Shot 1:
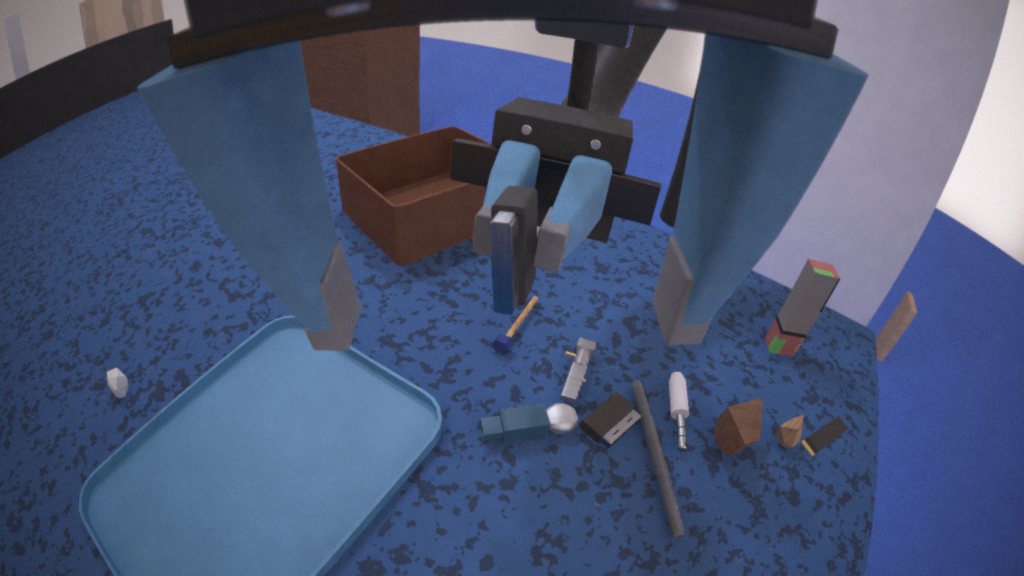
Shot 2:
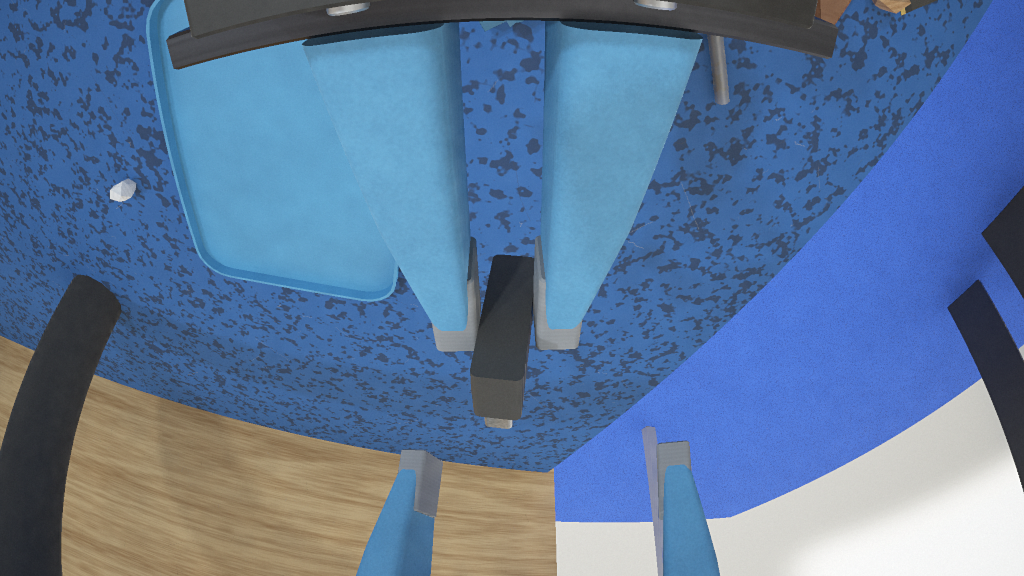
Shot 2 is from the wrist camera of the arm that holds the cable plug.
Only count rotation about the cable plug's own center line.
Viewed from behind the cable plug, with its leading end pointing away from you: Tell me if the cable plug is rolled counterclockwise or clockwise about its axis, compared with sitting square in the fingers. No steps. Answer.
Clockwise
